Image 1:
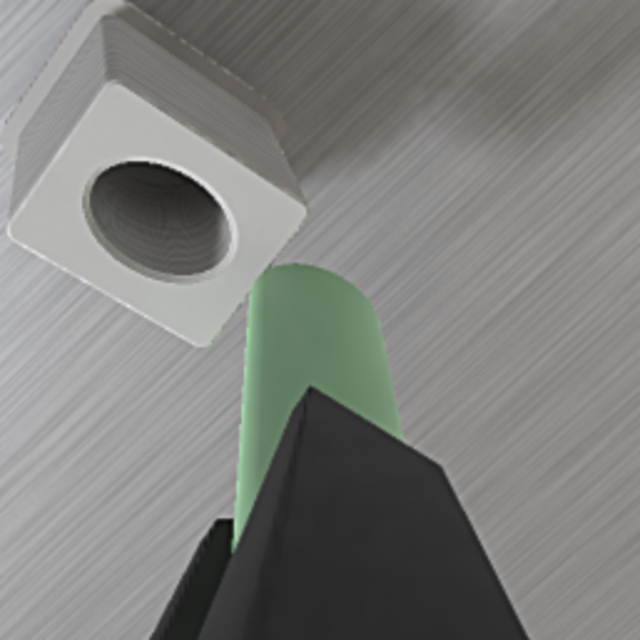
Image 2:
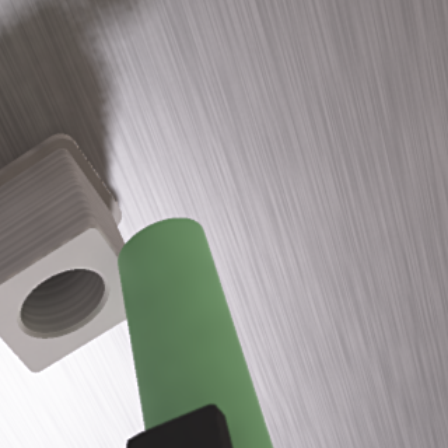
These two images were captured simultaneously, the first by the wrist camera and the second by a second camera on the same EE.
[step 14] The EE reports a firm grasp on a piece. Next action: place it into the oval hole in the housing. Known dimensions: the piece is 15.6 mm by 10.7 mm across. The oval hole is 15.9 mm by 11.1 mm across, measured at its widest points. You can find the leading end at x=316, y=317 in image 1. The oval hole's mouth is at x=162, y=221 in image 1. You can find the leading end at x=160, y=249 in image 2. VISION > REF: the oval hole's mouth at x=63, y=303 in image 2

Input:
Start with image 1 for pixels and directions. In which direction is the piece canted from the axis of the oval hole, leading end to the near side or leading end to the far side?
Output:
far side

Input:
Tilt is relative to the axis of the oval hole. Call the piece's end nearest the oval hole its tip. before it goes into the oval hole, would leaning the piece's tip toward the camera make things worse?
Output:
no

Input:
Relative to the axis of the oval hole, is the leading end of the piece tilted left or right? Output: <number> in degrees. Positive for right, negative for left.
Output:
7

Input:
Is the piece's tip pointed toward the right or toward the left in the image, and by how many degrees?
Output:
Toward the right, 7°

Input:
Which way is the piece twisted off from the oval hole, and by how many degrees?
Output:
Counterclockwise, 4°

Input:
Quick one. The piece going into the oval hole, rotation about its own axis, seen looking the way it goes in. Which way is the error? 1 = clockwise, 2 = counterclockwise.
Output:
2

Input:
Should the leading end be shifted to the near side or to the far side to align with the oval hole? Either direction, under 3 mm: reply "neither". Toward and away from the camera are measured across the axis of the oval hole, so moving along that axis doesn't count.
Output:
near side

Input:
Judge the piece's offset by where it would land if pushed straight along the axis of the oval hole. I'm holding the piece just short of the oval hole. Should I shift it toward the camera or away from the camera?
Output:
I should shift it toward the camera.
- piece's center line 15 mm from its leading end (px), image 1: x=320, y=371
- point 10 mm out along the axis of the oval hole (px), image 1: x=168, y=257
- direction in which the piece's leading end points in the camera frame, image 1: [-0.10, -0.36, 0.93]
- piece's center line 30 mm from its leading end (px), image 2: x=192, y=380
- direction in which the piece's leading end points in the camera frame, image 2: [-0.06, -0.58, 0.81]
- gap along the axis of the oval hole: 3 mm
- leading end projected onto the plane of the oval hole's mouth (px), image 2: x=156, y=241
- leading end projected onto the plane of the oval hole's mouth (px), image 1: x=312, y=307
